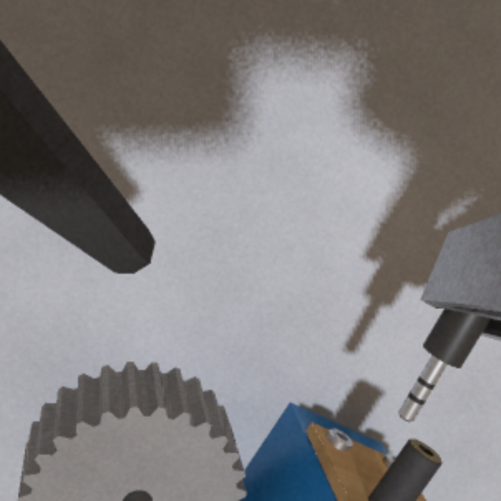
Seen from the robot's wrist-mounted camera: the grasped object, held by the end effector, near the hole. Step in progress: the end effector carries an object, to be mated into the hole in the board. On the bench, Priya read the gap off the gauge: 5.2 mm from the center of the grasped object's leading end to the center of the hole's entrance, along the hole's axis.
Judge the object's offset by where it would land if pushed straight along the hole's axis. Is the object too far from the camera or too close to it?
Too close to the camera, by 9 mm.
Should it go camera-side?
No.
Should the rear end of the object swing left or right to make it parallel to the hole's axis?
Right
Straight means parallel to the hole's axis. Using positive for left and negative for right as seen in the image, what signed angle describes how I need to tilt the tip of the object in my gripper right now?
4°
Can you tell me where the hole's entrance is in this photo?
(426, 450)
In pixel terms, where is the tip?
(404, 418)
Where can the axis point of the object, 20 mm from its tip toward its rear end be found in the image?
(458, 328)
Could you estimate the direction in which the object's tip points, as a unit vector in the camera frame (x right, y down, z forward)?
[-0.49, 0.85, 0.17]
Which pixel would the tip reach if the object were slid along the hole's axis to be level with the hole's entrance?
(389, 440)
